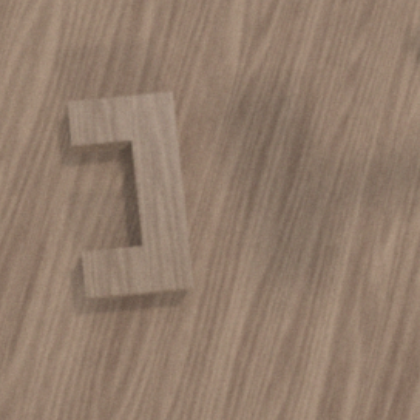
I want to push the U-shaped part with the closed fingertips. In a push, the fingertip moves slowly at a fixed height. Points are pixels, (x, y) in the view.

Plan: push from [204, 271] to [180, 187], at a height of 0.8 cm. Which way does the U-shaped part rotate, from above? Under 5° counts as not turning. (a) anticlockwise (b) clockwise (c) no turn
c
